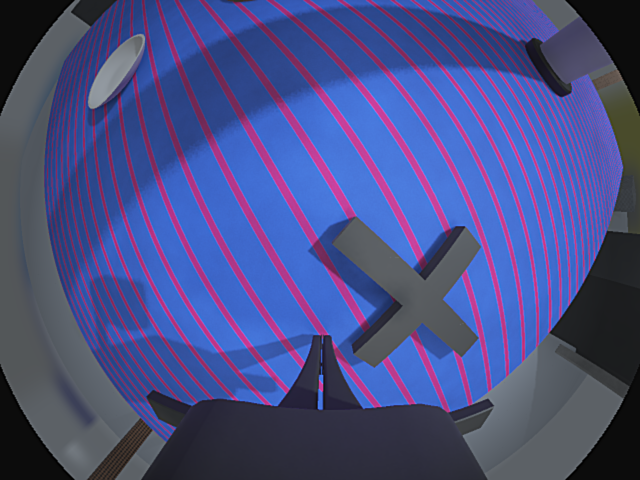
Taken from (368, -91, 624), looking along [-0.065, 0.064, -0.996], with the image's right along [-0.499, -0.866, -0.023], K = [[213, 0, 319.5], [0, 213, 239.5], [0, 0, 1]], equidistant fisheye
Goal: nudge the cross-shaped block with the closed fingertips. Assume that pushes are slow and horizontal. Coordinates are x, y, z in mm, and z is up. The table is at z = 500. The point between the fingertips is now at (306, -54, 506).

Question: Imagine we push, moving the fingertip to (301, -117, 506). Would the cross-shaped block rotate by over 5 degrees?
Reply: No

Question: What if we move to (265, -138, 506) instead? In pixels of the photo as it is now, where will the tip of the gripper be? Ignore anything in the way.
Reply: (456, 318)
